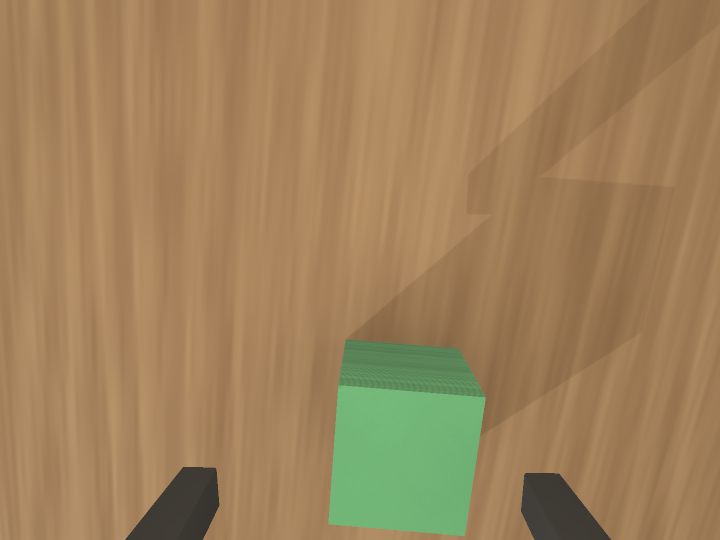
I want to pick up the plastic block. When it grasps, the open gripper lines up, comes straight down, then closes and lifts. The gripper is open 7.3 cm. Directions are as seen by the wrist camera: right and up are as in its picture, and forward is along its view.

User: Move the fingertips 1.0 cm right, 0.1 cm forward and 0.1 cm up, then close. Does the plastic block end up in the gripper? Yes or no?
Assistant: No
